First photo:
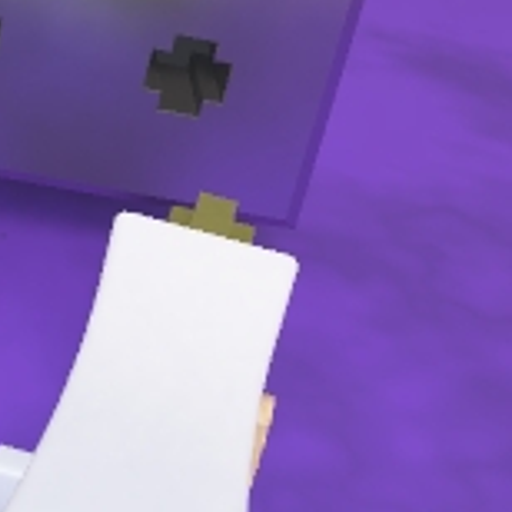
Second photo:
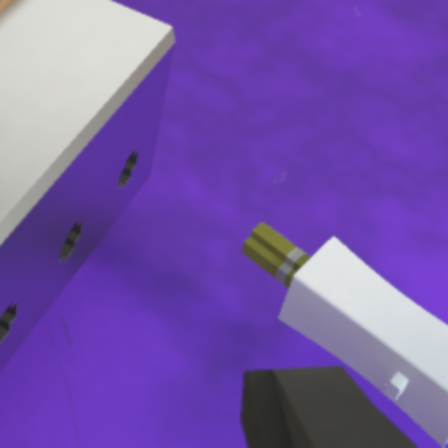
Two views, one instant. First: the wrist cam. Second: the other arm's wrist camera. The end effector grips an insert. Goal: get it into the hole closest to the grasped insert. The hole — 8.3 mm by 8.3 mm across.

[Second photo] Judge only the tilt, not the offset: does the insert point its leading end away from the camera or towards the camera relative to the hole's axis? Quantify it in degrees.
7° away
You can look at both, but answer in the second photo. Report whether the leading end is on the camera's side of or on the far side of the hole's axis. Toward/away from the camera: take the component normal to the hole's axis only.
far side
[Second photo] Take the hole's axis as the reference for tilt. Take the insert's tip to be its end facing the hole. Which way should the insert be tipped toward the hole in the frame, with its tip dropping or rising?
dropping
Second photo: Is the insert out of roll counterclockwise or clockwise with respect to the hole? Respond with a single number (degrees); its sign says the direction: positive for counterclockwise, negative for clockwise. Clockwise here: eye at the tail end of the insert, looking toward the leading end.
1
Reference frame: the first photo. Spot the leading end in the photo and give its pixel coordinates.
(209, 231)
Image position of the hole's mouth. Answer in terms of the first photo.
(187, 76)
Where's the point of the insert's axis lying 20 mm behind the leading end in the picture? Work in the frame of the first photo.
(175, 357)
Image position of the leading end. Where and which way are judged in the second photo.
(252, 237)
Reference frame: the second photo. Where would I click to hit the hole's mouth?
(128, 169)
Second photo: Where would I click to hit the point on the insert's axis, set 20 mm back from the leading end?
(333, 298)
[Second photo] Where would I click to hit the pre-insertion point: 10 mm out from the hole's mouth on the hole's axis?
(170, 189)
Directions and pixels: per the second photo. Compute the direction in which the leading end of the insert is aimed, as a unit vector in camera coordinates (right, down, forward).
[-0.73, -0.49, 0.47]
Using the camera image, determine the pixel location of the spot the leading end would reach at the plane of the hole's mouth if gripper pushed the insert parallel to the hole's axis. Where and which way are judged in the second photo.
(126, 176)
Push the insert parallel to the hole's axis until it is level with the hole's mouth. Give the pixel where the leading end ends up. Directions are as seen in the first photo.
(181, 95)
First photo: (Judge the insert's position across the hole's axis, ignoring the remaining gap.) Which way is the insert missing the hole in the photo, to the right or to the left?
It's missing it to the left.
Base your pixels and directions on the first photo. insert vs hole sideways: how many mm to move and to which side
1.0 mm, right
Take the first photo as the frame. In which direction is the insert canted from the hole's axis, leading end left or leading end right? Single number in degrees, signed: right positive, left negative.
13
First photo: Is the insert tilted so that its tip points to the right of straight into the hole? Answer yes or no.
yes
